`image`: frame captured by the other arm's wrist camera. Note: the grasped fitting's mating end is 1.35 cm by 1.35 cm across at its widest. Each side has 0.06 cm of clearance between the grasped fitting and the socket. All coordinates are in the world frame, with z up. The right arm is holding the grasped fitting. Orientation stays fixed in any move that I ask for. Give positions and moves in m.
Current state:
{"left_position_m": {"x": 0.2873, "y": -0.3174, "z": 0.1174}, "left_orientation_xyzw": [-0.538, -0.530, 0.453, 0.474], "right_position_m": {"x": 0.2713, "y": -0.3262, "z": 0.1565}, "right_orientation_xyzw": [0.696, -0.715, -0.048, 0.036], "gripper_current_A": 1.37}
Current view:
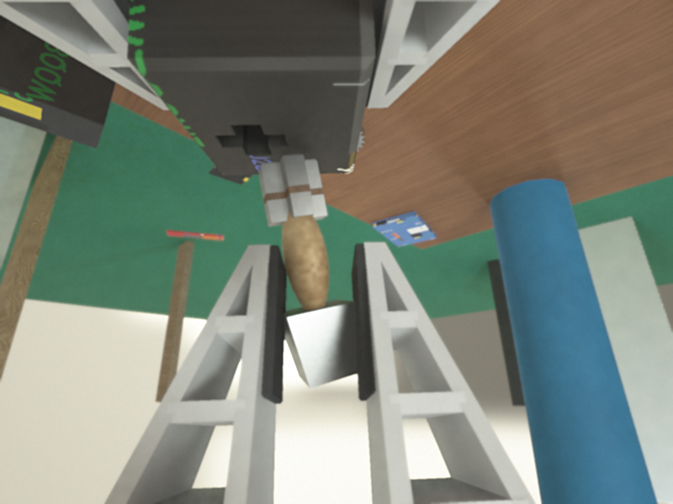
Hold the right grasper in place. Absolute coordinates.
{"x": 0.2713, "y": -0.3262, "z": 0.1565}
